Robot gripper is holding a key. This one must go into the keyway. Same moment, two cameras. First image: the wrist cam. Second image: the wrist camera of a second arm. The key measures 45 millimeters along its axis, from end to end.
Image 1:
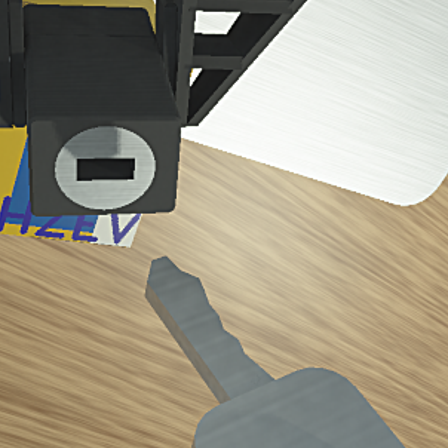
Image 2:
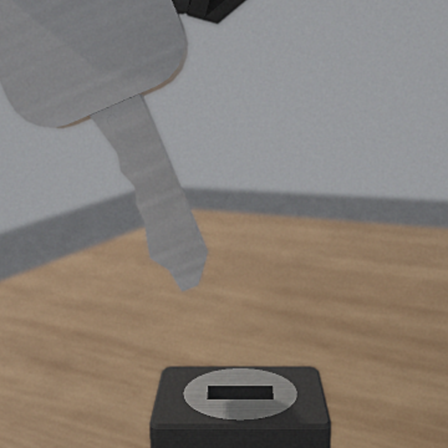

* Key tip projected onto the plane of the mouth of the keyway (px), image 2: (192, 361)
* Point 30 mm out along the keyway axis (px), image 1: (131, 324)
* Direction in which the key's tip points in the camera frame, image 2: [0.38, 0.92, 0.13]
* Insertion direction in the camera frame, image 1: [-0.24, -0.59, 0.77]
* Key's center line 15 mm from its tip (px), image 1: (218, 348)

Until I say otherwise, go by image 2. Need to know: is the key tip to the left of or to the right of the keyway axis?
Left

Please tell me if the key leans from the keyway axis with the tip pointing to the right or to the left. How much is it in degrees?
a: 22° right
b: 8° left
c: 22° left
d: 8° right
a

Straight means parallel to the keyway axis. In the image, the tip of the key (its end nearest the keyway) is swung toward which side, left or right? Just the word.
right
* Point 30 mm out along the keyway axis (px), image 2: (240, 123)
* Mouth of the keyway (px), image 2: (240, 392)
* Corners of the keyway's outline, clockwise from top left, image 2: (208, 385), (272, 385), (274, 399), (206, 399)
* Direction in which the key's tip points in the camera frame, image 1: [-0.57, -0.65, 0.51]

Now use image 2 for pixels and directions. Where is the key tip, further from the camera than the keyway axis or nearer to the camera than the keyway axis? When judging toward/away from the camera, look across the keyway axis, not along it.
Further

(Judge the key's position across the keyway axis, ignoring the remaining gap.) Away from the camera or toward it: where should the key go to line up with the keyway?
Toward it
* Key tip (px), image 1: (157, 265)
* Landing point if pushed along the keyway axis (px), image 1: (148, 221)
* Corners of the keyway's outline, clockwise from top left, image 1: (76, 158), (135, 157), (134, 179), (76, 180)

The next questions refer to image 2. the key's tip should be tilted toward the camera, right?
no

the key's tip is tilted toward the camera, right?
yes
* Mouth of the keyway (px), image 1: (105, 169)
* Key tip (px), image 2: (191, 286)
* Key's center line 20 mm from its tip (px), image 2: (124, 129)
